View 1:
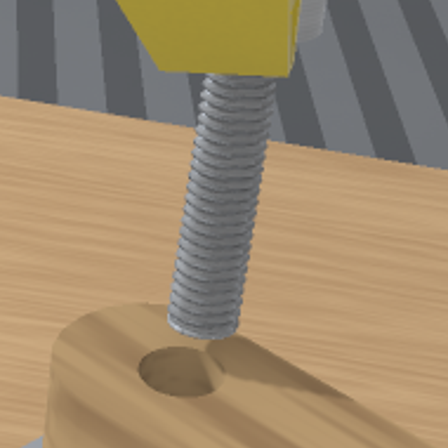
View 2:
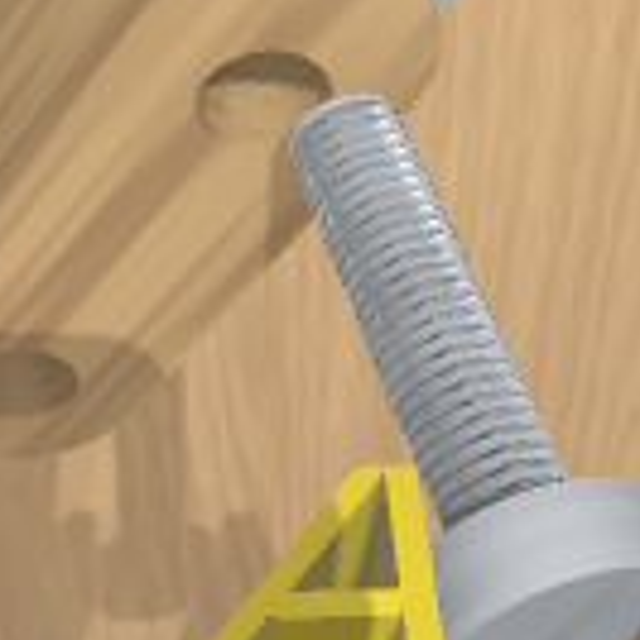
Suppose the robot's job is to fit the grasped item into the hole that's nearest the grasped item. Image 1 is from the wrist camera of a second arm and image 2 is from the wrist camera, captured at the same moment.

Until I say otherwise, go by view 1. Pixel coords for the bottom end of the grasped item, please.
(202, 324)

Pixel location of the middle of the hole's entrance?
(182, 371)

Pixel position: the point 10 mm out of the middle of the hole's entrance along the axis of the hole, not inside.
(192, 290)

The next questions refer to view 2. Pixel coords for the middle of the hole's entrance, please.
(263, 99)

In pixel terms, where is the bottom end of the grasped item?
(343, 131)

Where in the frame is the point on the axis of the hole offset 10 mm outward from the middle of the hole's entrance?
(283, 209)

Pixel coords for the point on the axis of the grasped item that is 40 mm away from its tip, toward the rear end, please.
(562, 630)

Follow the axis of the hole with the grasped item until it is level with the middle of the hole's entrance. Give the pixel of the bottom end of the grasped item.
(336, 101)

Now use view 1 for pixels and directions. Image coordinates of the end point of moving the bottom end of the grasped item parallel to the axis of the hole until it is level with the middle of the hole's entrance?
(199, 347)

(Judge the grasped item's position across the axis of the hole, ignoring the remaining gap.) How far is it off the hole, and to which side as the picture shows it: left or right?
1.5 mm to the right

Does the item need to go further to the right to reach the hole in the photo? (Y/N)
N

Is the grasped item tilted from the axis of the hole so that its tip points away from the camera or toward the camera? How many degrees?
Toward, 8.2°

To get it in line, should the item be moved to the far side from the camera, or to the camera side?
To the camera side, 4.9 mm.

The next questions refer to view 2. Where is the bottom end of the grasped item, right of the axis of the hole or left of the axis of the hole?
Right

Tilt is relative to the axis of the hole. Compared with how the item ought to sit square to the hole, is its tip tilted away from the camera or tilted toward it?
Toward it

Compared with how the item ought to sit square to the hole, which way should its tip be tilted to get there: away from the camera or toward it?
Away from the camera
